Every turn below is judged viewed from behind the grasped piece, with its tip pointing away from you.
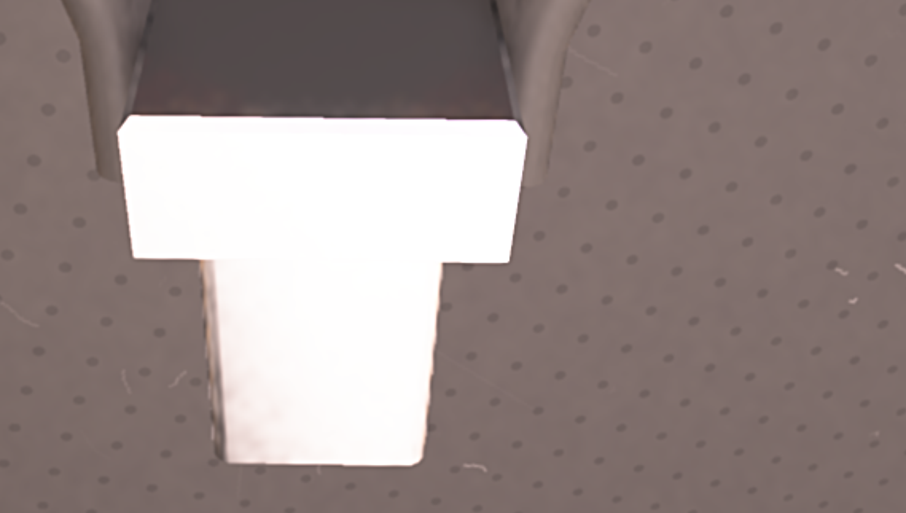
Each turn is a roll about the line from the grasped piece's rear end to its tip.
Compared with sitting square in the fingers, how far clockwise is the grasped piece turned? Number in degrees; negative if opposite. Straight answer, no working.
0
